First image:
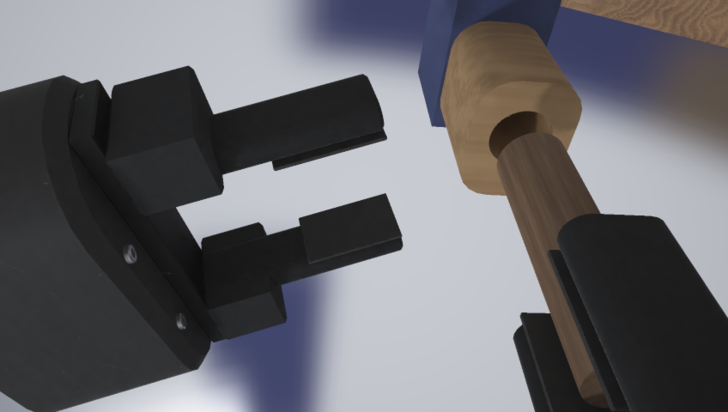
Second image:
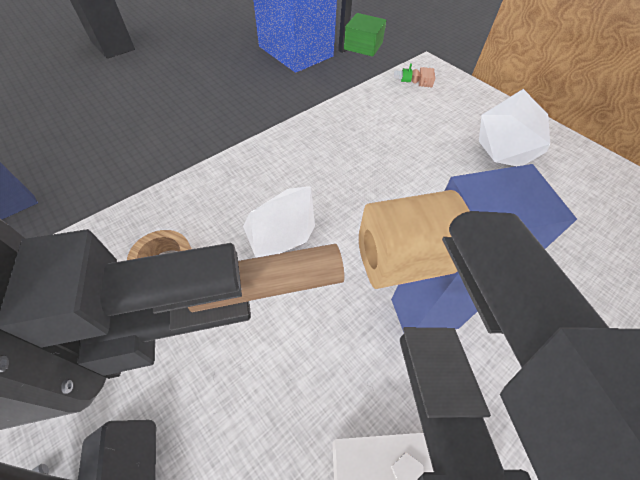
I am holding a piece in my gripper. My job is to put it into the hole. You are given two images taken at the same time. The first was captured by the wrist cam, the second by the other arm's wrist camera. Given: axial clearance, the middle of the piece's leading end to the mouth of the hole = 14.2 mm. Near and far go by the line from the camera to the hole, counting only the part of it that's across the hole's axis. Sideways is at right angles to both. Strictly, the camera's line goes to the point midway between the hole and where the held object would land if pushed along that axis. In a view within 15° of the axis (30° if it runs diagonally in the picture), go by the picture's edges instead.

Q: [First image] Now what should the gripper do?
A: Shift the piece 3.5 mm away from the camera. Then push it straight in.
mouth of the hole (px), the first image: (520, 138)
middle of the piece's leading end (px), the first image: (530, 160)
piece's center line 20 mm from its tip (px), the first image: (555, 215)
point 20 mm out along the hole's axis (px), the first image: (541, 185)
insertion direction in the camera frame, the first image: [-0.05, -0.65, 0.76]
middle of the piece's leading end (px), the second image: (338, 262)
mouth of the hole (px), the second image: (370, 249)
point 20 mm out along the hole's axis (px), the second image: (324, 257)
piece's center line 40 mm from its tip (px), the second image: (243, 280)
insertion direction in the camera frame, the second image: [0.97, -0.17, 0.15]
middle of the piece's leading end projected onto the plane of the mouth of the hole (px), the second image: (370, 256)
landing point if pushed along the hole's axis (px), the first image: (516, 129)
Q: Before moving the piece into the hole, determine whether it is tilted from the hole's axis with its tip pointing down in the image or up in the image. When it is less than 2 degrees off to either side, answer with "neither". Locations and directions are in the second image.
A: neither
